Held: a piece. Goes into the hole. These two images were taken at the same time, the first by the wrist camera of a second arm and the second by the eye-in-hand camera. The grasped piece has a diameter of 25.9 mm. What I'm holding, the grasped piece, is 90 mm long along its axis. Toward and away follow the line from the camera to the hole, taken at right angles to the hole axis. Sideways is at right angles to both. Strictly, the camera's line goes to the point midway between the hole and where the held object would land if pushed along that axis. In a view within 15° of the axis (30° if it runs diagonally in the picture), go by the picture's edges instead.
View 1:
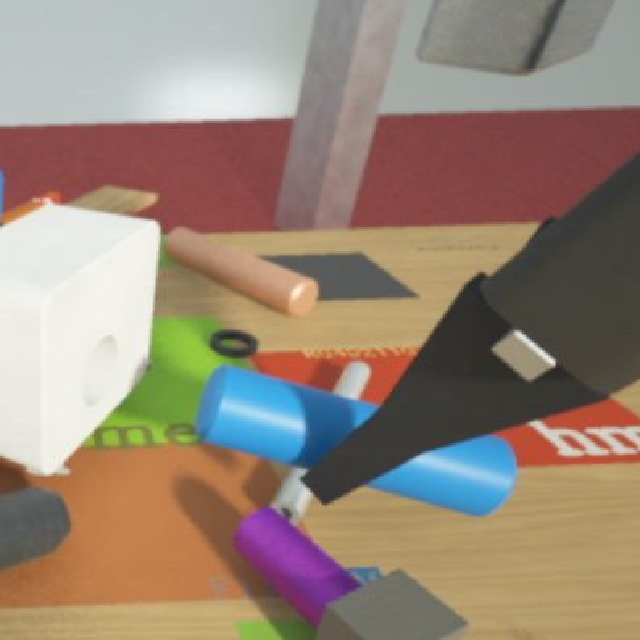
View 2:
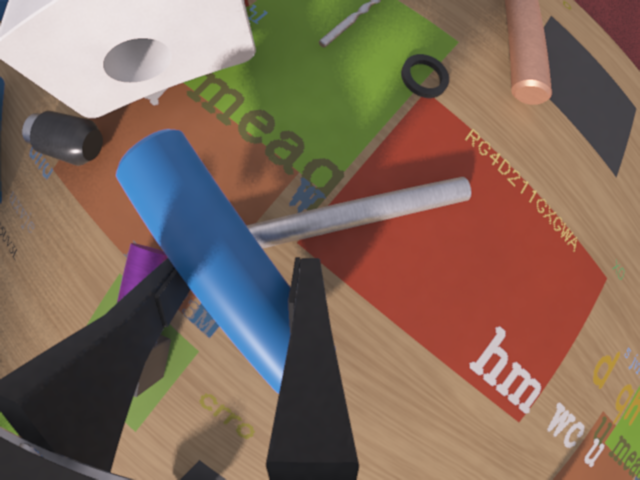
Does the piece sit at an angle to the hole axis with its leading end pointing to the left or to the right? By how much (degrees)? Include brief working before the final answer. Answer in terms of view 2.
Leading end at (147, 151)
50 mm back along its center line: (234, 278)
If it were straight, that would be at (177, 306)
The difference has a component of 62.5 px to the right
At about 3.2 px/mm, that's 62.5 / 3.2 = 19.5 mm
Its tail end leans asin(19.5 / 50) = 23° that way, so its leading end points to the left
Answer: left, 23 deg
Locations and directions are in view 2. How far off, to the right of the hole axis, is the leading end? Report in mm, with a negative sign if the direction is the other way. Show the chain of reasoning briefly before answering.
Leading end at (147, 151), hole at (137, 61)
Gap along the axis ≈ 38.0 mm
Pushed straight in, it lands at (140, 60)
Its miss has a component of 3.1 px to the right
Scale that way ≈ 2.65 px/mm
Offset = 3.1 / 2.65 = 1.2 mm
Answer: 1.2
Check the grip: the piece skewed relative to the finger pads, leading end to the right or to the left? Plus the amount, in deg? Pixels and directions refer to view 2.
left, 34 deg
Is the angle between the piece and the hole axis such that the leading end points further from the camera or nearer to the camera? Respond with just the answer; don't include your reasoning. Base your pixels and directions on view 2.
nearer
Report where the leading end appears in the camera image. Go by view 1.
(206, 401)
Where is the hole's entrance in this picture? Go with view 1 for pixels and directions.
(100, 371)
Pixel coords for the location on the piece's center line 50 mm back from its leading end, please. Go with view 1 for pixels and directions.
(361, 443)
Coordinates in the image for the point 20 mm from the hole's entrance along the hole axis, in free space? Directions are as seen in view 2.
(139, 105)
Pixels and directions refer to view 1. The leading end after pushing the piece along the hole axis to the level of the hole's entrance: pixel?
(102, 370)
